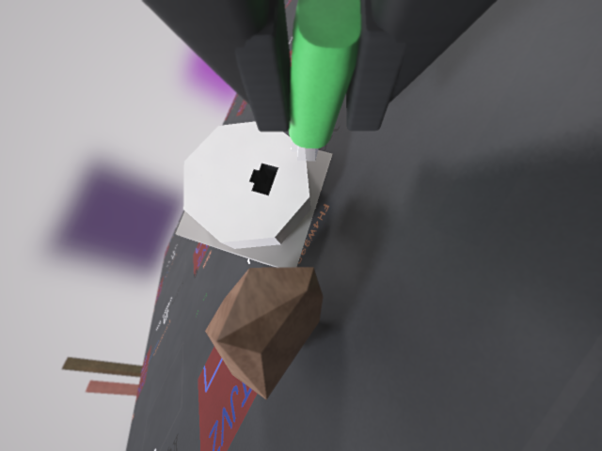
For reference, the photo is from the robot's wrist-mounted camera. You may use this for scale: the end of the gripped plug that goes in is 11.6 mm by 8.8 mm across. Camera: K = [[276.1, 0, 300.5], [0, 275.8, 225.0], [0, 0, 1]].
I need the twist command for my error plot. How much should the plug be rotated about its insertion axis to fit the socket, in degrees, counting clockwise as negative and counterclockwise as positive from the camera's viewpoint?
-16°
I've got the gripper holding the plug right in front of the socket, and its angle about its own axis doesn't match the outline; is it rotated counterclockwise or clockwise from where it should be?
It's rotated 16° counterclockwise from where it should be.
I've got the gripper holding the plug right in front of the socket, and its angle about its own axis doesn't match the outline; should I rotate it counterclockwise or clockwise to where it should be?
Rotate it 16° clockwise.
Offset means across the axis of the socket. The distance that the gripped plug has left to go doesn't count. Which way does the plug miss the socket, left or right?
right
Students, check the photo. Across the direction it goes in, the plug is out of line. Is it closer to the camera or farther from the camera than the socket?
Farther
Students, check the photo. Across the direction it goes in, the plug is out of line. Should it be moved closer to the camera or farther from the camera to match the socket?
Closer
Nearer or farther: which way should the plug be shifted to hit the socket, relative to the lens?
Nearer
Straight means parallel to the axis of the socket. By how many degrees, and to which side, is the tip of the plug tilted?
7° to the left
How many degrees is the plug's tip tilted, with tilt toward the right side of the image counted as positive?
-7°
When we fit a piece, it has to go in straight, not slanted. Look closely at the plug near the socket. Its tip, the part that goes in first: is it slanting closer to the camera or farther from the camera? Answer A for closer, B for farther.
B
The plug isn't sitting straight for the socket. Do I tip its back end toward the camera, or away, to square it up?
Away
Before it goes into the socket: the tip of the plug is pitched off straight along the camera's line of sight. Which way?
Away from the lens
